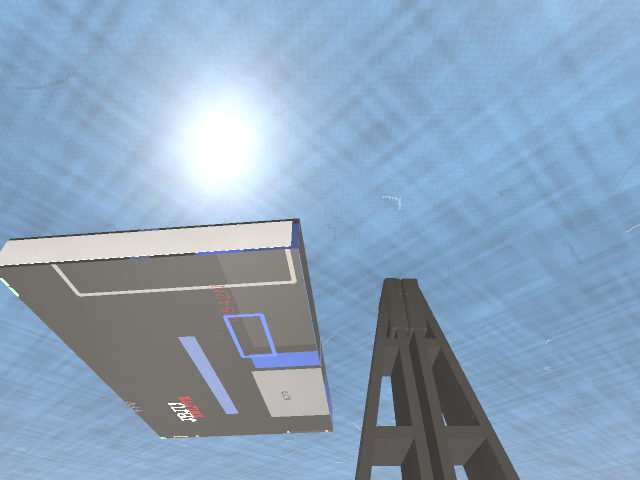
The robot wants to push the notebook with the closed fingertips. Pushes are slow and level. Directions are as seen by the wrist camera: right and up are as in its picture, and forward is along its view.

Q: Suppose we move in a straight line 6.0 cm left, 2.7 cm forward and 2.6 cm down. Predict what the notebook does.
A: It slides along with almost no turn.
